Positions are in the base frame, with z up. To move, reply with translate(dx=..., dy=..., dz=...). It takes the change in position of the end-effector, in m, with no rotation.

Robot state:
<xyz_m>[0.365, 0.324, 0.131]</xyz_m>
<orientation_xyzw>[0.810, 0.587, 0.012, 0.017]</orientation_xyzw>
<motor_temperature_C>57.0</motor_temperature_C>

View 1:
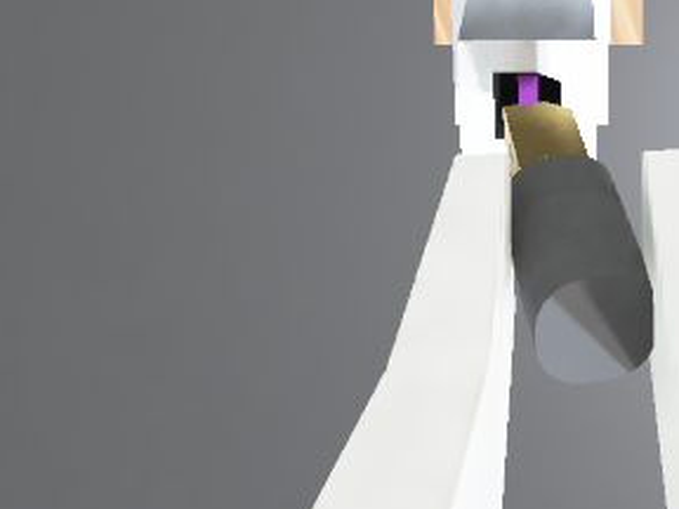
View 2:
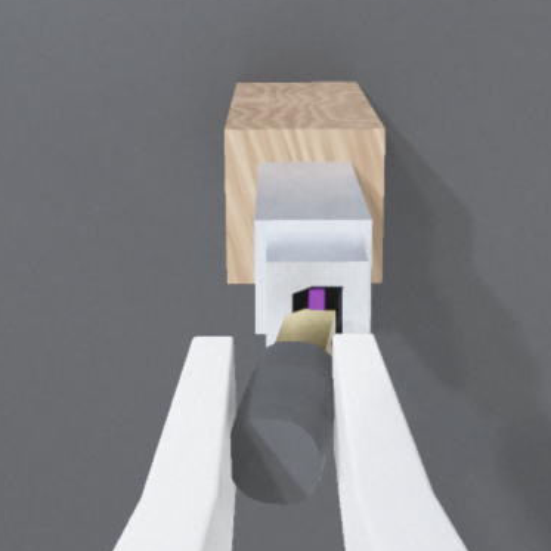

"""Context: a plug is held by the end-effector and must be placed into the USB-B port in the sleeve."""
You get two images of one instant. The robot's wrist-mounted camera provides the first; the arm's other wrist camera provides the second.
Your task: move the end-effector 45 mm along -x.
translate(dx=-0.045, dy=0.000, dz=0.000)
